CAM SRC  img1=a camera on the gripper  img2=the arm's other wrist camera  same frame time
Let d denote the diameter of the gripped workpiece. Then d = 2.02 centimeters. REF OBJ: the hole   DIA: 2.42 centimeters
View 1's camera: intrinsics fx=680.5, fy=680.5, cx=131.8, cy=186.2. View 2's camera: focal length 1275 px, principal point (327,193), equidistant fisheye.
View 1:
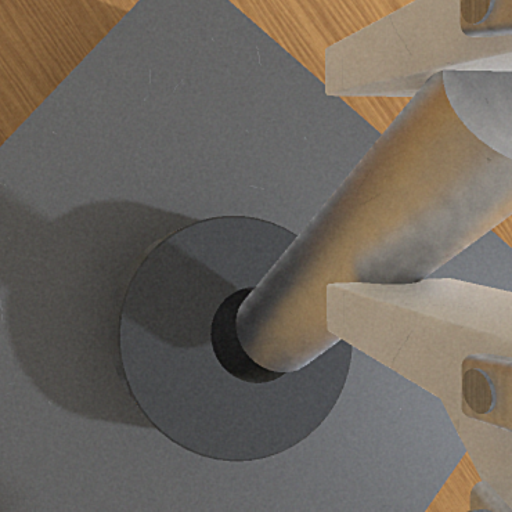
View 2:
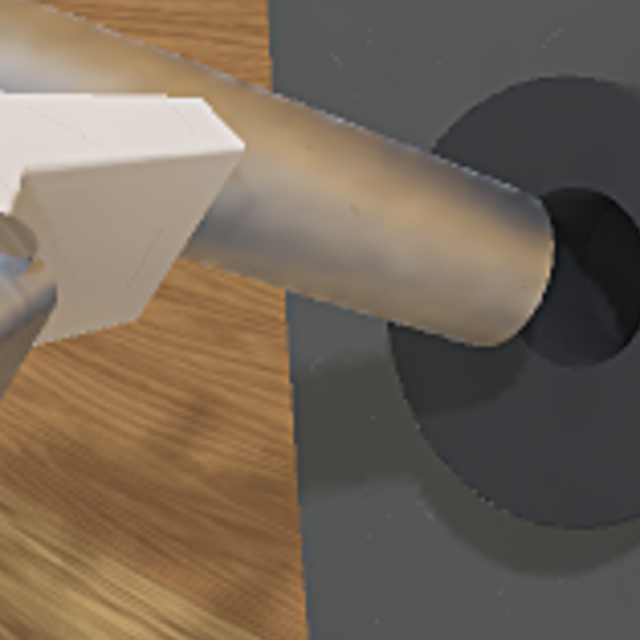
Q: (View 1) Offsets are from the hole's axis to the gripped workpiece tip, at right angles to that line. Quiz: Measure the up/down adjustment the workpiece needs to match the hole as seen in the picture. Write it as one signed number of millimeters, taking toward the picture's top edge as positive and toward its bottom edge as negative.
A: -2 mm
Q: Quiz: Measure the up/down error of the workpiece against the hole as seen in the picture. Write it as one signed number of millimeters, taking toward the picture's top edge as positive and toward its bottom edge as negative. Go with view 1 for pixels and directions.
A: +2 mm
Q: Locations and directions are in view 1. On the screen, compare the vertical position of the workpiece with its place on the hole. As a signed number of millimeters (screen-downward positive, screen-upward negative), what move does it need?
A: +2 mm
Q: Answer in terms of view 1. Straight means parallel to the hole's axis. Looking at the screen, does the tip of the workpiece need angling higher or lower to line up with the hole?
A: Higher
